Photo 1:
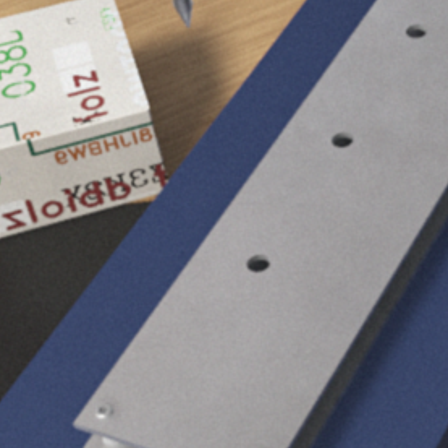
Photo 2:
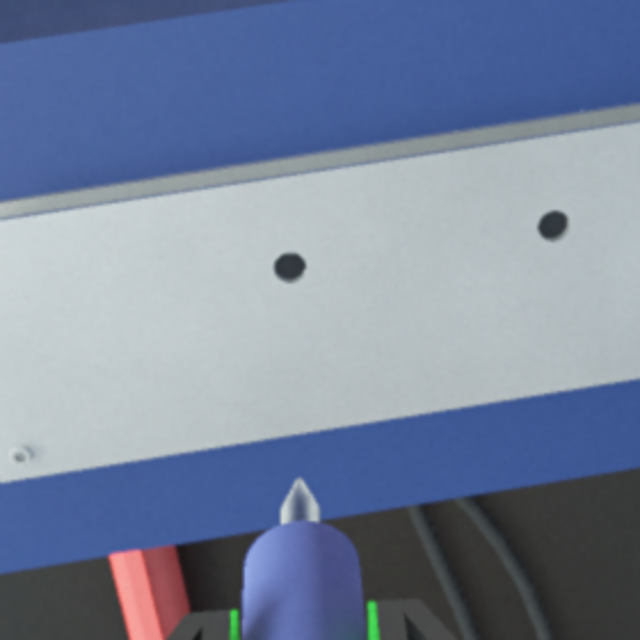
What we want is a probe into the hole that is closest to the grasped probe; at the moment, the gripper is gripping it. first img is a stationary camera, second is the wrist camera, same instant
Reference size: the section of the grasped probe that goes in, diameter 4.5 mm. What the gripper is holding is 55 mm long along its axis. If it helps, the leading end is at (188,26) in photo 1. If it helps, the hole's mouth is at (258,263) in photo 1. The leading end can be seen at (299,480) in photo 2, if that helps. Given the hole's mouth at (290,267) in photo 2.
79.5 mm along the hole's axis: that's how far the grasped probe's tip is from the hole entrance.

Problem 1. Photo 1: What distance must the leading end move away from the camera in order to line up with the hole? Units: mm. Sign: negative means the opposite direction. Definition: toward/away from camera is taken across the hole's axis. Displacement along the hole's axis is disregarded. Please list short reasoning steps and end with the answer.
Photo 1: leading end at (188,26), hole at (258,263)
Photo 2: leading end at (299,480), hole at (290,267)
Let g be the gap along the axis, d the offset away from photo 1's camera, and s the offset to the right in photo 1
s ≈ -3.5 mm
In photo 1 it looks 57.3 mm out along the axis: 0.68 g + 0.73 d = 57.3
In photo 2 it looks 25.8 mm out along the axis: 0.39 g - 0.66 d + 0.65 s = 25.8
Solving: g = 79.5 mm, d = 4.4 mm
Answer: -4.4
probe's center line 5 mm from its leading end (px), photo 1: (184,10)
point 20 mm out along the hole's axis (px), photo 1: (246,211)
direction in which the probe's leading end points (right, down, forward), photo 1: [0.01, 0.67, 0.74]
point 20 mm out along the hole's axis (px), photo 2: (291,313)
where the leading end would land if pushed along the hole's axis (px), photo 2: (290,241)
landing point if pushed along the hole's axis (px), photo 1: (242,255)
